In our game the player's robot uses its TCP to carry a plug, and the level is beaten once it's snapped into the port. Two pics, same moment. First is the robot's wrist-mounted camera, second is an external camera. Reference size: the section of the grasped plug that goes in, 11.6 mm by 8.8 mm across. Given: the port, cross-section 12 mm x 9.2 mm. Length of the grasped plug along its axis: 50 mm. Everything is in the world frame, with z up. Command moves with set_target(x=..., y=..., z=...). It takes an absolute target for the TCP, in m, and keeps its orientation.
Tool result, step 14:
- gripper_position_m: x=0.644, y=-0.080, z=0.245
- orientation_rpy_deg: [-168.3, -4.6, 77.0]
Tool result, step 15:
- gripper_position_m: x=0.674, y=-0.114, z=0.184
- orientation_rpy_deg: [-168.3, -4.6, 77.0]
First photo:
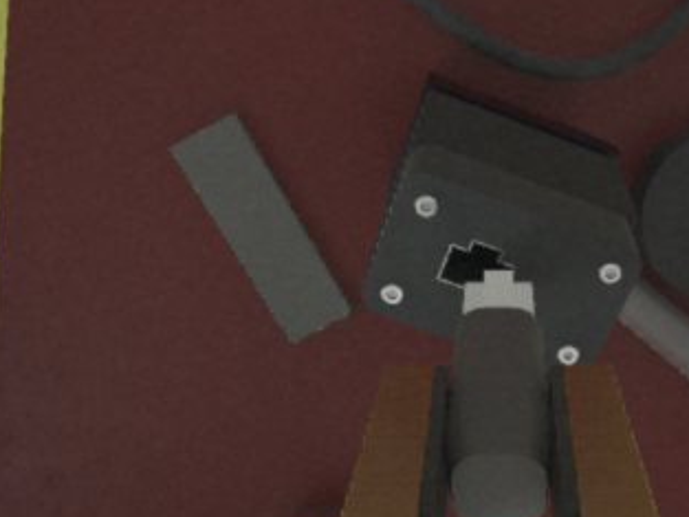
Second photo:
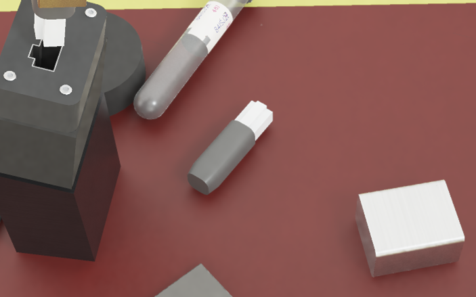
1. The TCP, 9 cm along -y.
set_target(x=0.674, y=-0.204, z=0.184)
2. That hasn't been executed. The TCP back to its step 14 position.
set_target(x=0.644, y=-0.080, z=0.245)
